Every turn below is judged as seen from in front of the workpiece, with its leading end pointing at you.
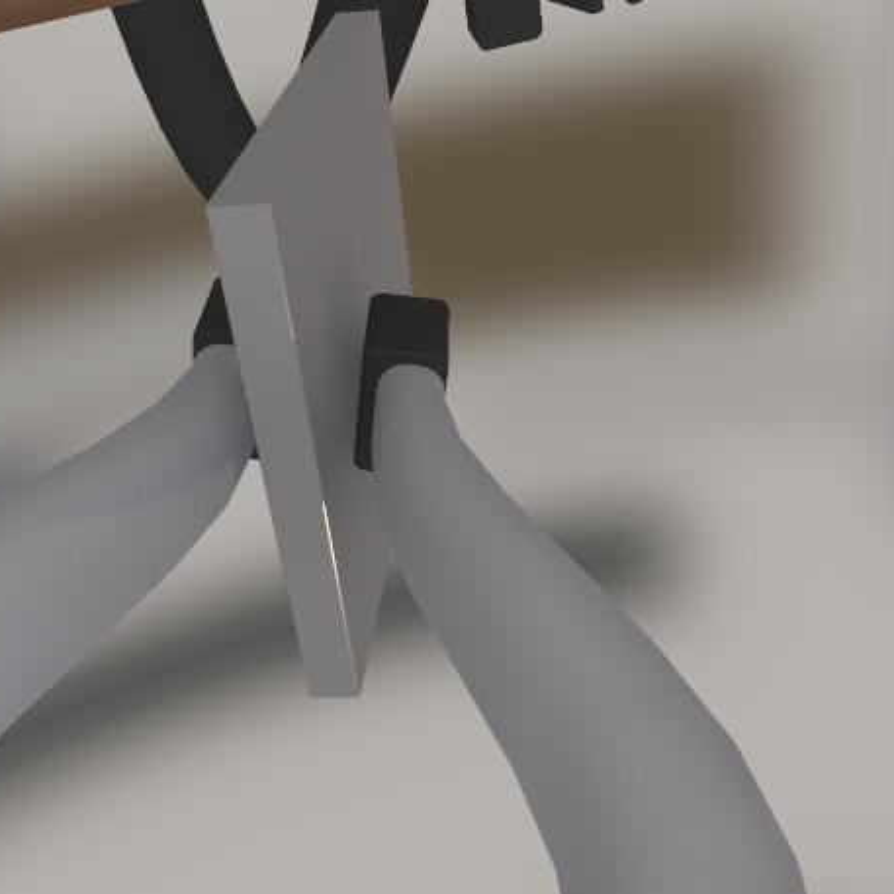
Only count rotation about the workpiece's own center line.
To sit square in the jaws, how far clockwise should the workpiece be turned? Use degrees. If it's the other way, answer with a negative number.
-12
